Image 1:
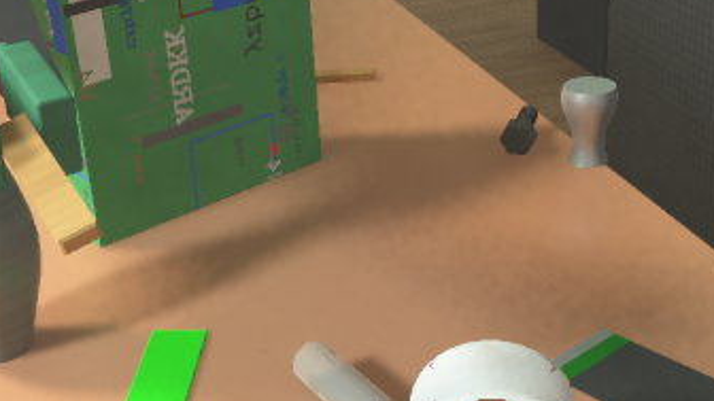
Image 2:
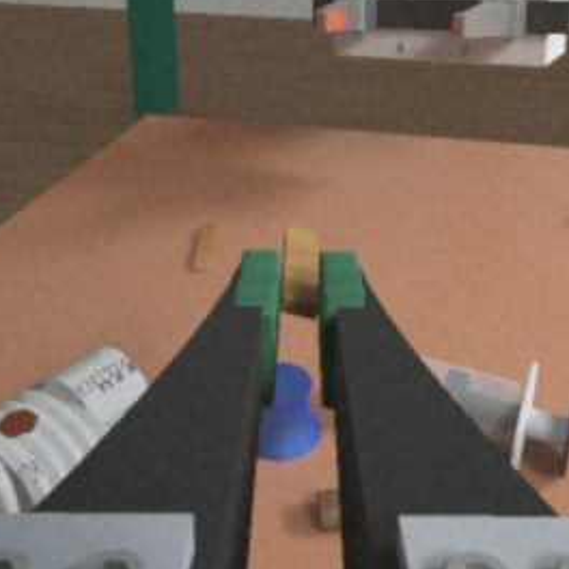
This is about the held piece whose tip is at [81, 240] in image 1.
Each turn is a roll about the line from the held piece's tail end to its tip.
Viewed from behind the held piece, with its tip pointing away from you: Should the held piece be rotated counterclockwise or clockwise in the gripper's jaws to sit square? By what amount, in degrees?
Counterclockwise, 14.6°
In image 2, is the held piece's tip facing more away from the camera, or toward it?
Away
